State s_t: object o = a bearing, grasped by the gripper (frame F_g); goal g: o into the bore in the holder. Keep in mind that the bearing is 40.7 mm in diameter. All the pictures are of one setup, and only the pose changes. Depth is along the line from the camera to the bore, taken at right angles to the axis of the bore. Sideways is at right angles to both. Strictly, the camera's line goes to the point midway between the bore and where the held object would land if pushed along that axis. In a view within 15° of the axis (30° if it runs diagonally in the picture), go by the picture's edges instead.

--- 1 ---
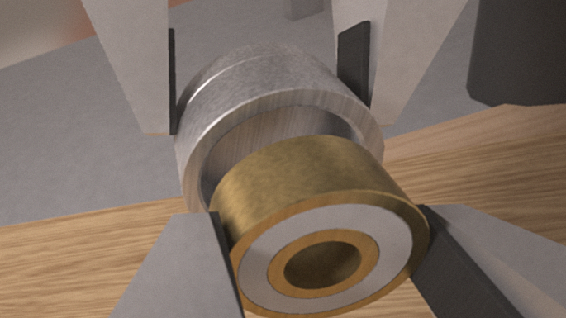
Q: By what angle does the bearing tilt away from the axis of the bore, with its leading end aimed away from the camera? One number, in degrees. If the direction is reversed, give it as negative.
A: 0.0
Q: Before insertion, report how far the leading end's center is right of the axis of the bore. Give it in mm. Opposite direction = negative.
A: 0.0
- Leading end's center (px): (293, 206)

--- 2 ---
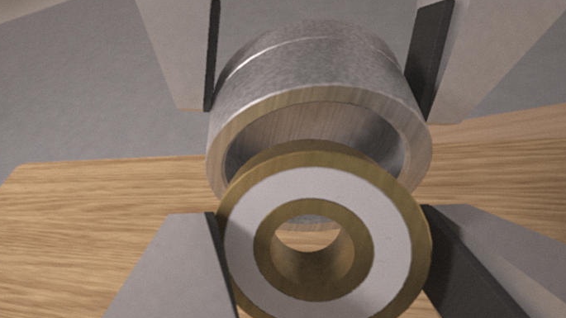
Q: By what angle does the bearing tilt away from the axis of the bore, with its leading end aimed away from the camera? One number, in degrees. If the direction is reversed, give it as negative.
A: 33.8
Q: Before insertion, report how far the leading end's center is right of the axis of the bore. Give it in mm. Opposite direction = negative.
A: -1.9
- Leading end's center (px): (305, 221)

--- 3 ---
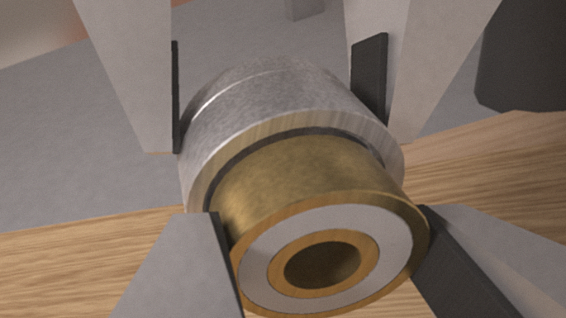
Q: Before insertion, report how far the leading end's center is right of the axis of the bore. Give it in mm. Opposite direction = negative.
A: 0.1
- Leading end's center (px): (293, 206)

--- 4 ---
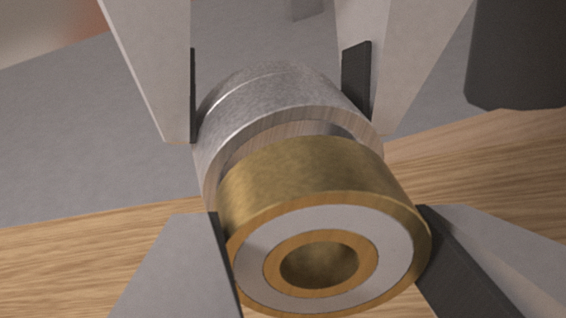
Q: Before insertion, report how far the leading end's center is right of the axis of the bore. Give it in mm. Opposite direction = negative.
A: -0.7
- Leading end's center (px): (298, 206)

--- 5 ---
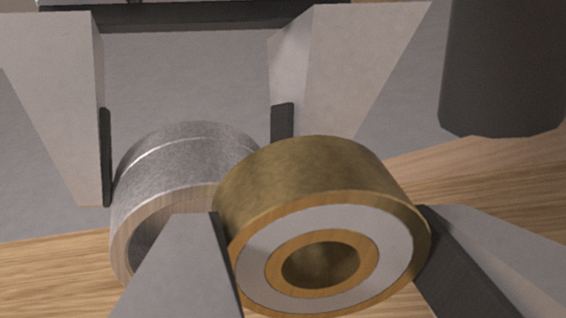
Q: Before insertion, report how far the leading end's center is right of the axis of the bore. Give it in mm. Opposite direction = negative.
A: 26.1
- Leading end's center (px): (296, 206)

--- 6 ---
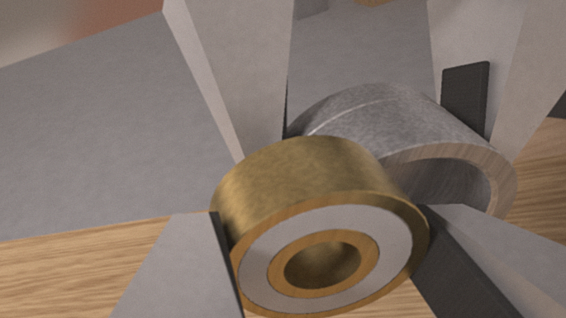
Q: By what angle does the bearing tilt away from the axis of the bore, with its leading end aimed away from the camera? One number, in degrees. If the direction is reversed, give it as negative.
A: 0.0
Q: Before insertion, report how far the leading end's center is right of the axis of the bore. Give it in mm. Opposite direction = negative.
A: -18.7
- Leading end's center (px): (293, 206)

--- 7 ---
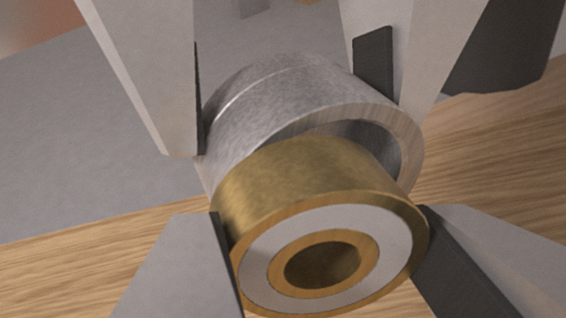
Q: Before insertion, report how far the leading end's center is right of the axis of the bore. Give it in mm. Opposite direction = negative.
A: -6.8
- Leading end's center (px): (293, 206)

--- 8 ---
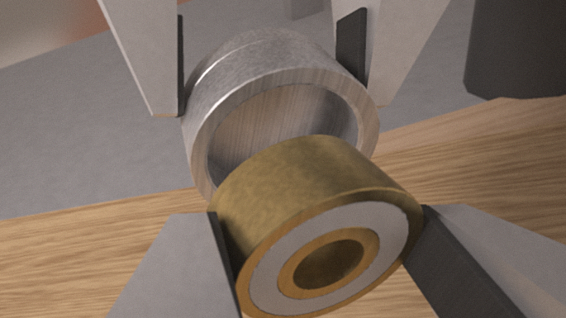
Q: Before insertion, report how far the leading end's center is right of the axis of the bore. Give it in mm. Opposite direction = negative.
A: -5.0
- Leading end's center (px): (284, 207)
